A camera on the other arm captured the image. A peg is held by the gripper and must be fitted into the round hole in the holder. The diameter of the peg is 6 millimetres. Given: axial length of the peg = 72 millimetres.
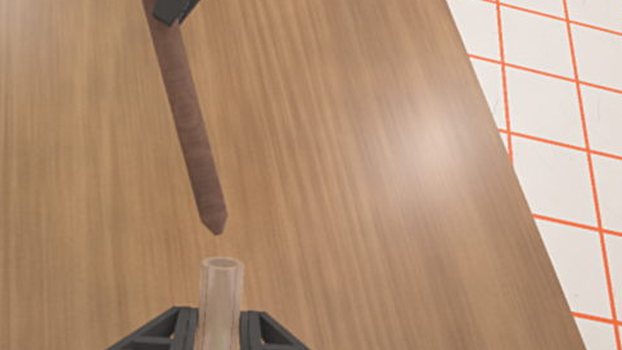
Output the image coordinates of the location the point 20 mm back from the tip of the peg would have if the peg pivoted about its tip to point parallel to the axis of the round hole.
(225, 140)
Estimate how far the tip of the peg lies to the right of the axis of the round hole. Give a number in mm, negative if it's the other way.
-1.3
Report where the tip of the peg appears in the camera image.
(218, 233)
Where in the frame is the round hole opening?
(222, 263)
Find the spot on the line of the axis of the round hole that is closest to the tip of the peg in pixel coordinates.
(224, 233)
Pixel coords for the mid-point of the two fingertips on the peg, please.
(162, 25)
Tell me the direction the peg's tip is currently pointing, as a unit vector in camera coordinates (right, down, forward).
[0.24, 0.96, 0.15]
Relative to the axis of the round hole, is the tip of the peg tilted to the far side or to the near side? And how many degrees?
far side, 3°
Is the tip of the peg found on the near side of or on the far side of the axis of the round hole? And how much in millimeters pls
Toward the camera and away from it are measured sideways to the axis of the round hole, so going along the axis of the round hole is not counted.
near side, 0.4 mm
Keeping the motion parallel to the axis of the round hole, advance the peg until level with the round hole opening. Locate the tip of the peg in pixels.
(216, 263)
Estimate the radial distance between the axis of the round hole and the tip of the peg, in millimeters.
1.4 mm
